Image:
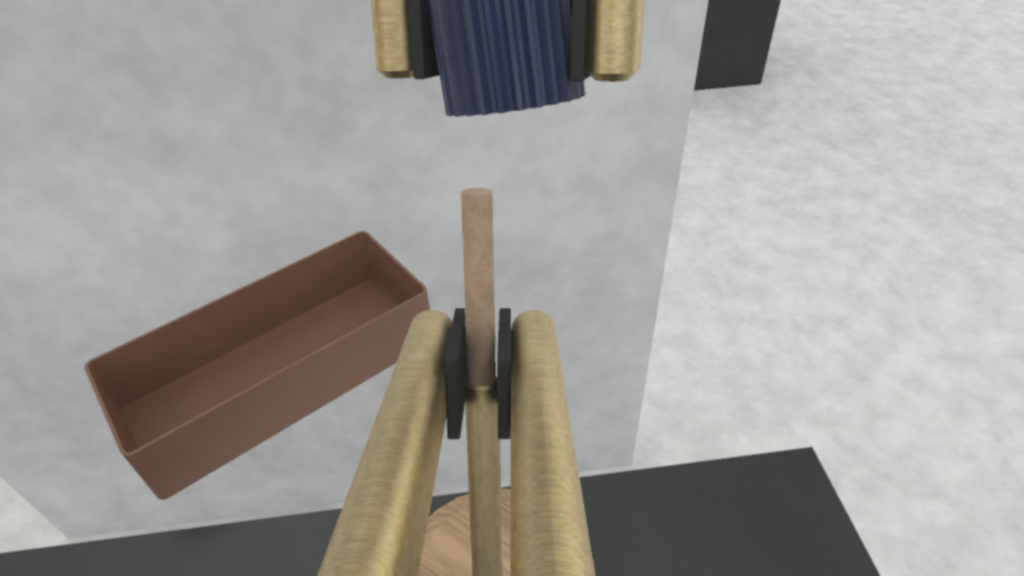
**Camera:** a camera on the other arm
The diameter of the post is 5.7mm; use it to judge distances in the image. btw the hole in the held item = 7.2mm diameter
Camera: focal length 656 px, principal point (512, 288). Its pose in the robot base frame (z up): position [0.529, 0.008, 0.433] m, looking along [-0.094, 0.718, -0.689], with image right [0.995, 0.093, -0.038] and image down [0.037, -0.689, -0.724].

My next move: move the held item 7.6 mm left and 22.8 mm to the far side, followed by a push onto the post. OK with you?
No. That move goes the wrong way. Swing the held item's rear end 7 deg right, pivoting on its leading end. Shift the held item 7.6 mm left and 22.8 mm to the near side. Then push it straight on.
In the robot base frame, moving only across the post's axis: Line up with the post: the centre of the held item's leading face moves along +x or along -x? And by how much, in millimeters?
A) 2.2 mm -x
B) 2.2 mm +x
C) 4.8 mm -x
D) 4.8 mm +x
C
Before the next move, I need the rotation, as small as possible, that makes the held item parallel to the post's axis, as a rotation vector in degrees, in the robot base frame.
[1, 7, -3]
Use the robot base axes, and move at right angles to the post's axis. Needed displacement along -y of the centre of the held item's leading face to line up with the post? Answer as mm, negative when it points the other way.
22.0
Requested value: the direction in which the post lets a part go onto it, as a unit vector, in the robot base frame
[0.01, -0.37, -0.93]
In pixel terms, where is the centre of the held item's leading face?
(515, 104)
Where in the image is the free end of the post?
(476, 191)
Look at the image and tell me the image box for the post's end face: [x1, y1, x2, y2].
[460, 187, 492, 195]
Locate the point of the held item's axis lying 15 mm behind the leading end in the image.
(505, 26)
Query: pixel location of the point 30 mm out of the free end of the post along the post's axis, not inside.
(471, 8)
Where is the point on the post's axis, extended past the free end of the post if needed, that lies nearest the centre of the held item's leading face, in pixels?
(474, 121)
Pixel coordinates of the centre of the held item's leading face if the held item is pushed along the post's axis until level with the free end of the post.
(515, 164)
